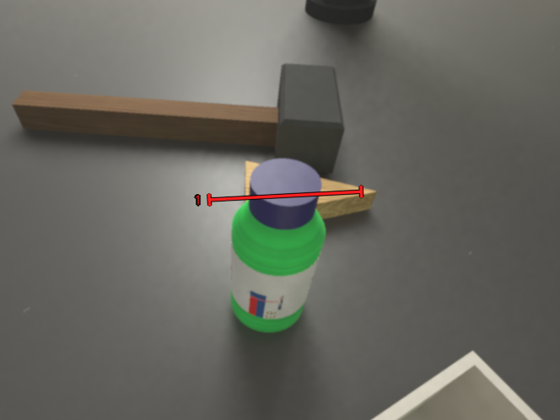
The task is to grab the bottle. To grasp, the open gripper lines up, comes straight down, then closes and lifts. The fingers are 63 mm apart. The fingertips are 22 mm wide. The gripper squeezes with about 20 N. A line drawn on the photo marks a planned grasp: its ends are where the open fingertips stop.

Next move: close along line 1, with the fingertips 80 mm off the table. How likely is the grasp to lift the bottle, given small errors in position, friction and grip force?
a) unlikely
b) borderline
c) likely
c
